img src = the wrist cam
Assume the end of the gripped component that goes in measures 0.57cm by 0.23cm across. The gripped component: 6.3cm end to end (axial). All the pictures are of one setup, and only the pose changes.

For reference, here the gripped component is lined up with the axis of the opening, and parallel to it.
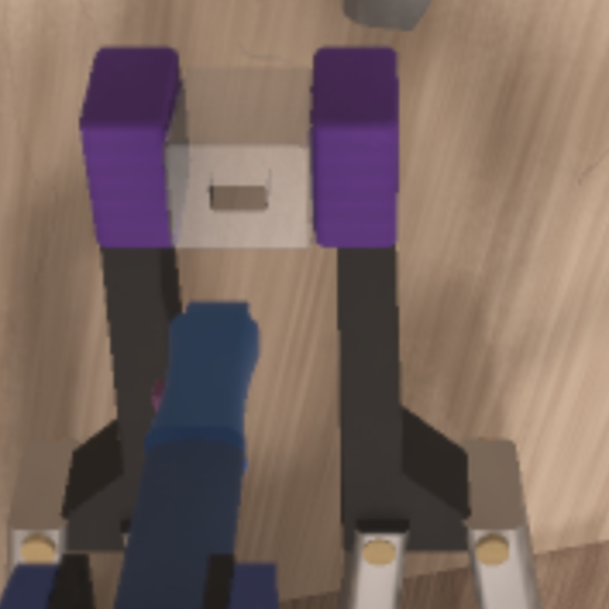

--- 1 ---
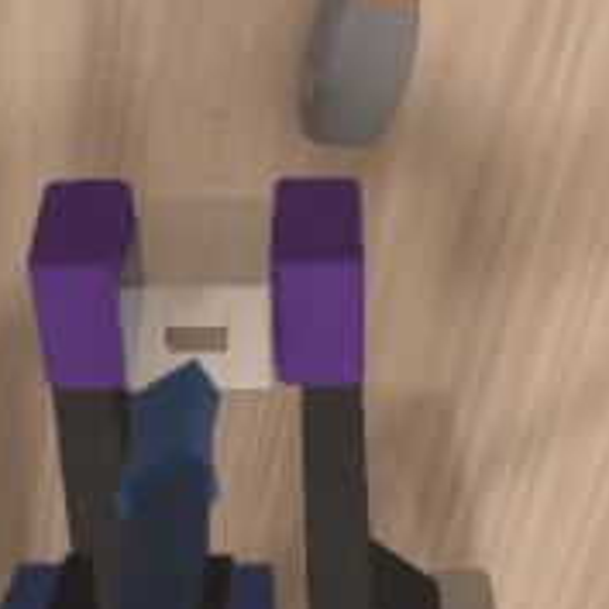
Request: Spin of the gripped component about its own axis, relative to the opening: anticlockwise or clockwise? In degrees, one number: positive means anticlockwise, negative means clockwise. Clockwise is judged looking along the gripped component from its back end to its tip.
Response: 29
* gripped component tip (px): (177, 381)
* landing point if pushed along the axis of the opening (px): (184, 333)
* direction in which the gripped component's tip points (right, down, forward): [-0.08, -0.51, 0.86]
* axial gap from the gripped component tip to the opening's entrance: 10.7 mm

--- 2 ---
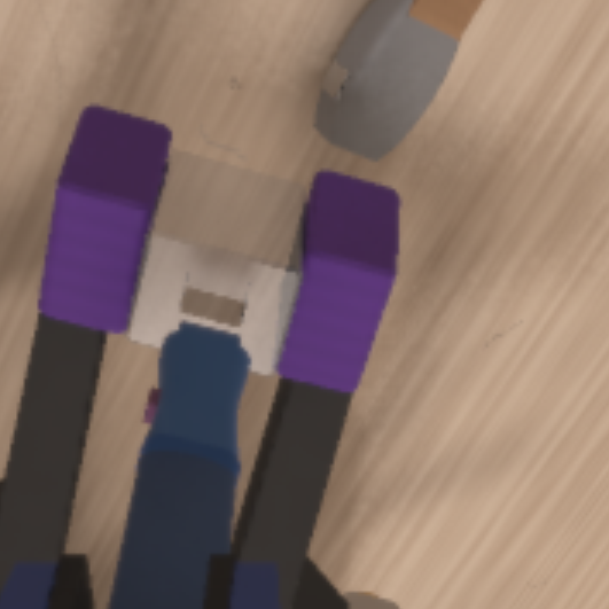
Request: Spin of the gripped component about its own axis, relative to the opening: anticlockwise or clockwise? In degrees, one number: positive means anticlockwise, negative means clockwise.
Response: 0
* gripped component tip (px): (208, 338)
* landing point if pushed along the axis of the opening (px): (213, 307)
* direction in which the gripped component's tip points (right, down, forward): [-0.02, -0.58, 0.81]
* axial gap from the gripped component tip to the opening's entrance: 7.1 mm

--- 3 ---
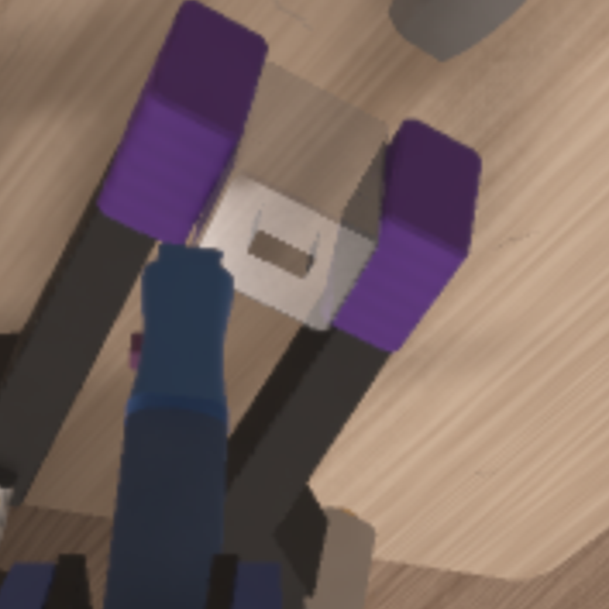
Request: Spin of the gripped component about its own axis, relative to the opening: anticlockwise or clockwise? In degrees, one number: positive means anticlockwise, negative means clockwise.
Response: 19
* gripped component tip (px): (190, 256)
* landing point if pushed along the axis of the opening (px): (200, 217)
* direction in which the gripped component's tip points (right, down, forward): [-0.04, -0.70, 0.71]
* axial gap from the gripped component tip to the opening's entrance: 7.2 mm

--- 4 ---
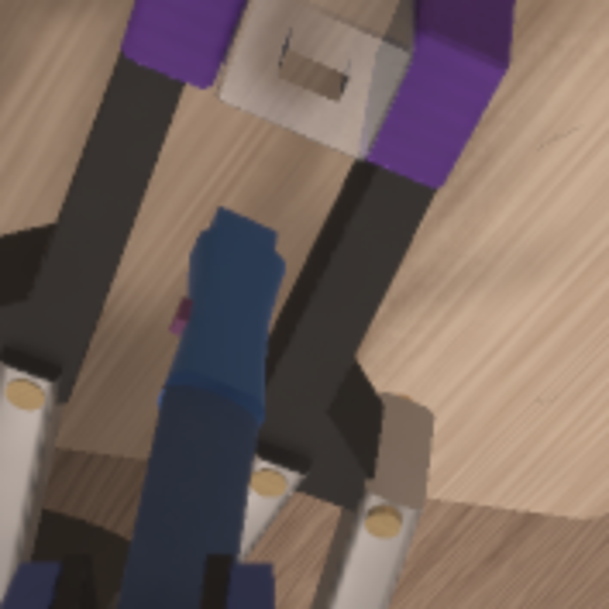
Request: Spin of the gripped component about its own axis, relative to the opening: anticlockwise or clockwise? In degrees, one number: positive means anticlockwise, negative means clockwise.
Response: -4
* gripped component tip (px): (243, 228)
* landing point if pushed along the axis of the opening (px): (256, 164)
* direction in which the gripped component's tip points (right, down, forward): [0.05, -0.74, 0.67]
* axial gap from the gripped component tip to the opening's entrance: 12.3 mm

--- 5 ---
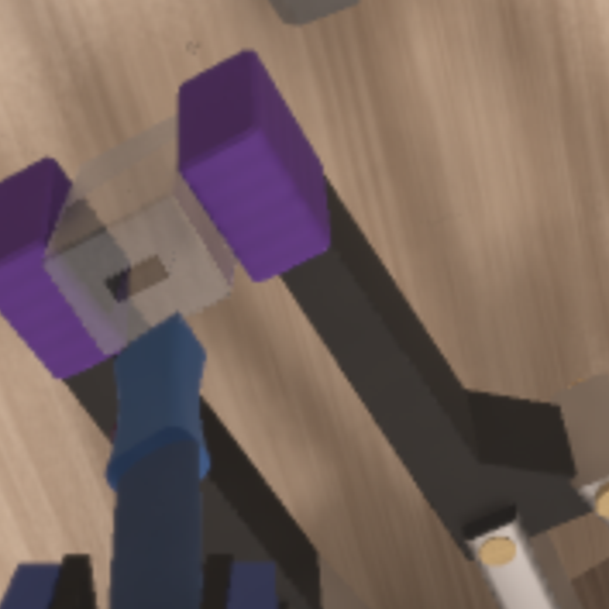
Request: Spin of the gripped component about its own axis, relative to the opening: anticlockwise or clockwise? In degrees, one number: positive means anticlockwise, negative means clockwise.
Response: 5
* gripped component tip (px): (160, 336)
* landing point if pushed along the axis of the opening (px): (172, 284)
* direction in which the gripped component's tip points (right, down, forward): [-0.10, -0.58, 0.81]
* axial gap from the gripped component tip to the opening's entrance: 10.9 mm

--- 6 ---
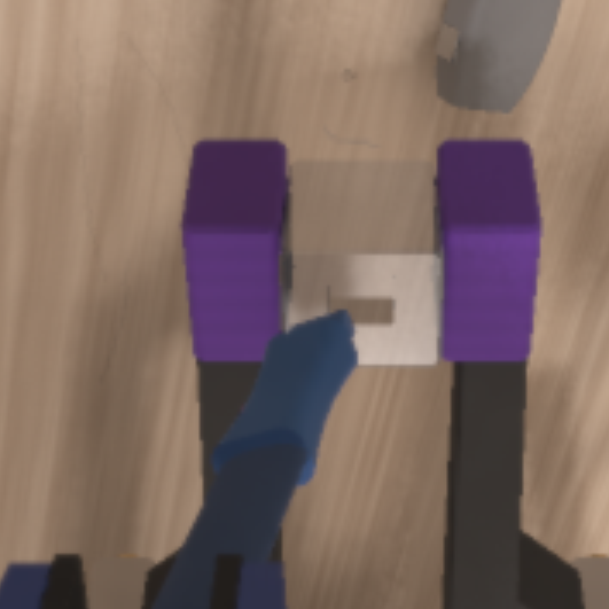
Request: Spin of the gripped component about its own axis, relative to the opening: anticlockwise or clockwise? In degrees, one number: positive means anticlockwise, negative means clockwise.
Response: 22
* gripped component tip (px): (323, 327)
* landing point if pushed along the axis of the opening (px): (324, 314)
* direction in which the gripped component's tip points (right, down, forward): [0.17, -0.59, 0.79]
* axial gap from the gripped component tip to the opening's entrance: 2.9 mm

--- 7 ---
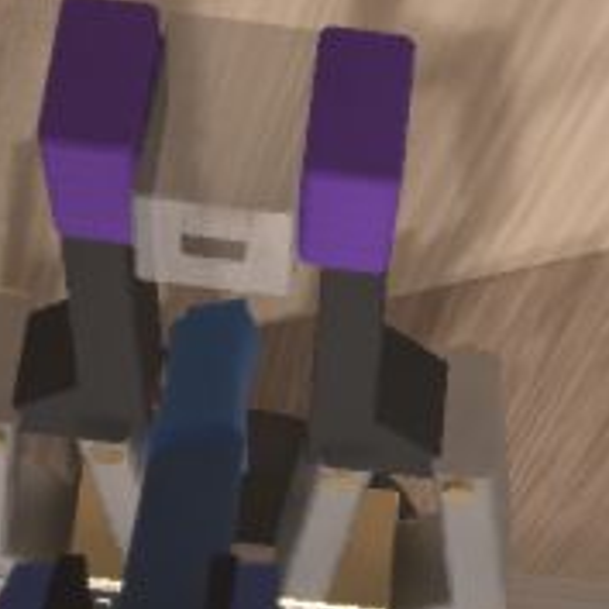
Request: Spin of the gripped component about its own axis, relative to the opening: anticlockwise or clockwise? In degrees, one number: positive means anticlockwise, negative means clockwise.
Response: 17
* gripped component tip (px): (219, 313)
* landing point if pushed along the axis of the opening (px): (228, 253)
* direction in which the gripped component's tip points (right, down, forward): [0.00, -0.62, 0.78]
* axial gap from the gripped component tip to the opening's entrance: 7.2 mm
